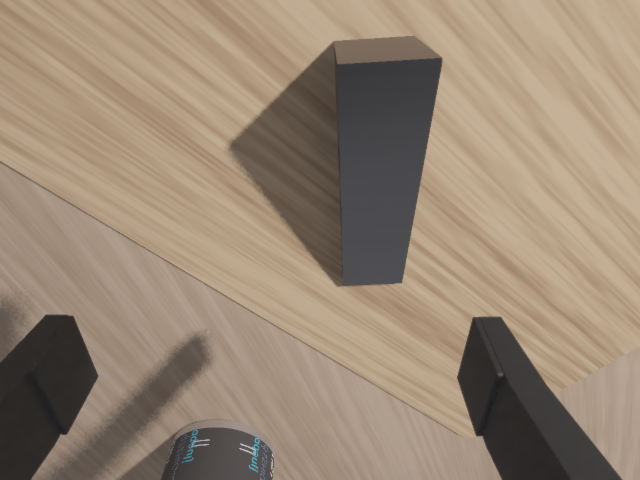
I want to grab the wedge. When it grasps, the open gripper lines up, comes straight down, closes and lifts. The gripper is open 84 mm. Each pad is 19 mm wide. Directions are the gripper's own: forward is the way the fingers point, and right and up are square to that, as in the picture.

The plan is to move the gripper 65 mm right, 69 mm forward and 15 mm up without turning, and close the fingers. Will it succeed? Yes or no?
No

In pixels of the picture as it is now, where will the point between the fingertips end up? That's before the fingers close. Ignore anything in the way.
(482, 163)

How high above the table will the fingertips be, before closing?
23 mm

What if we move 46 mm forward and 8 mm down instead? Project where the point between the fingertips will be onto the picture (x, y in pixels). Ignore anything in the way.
(289, 258)

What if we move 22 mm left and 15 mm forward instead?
(194, 302)
